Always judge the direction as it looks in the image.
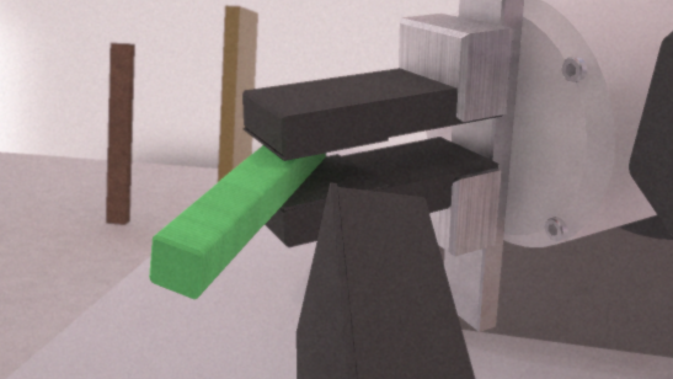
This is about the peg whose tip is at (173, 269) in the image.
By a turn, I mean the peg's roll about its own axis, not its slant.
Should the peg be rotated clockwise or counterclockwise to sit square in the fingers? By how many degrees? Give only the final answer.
10° counterclockwise
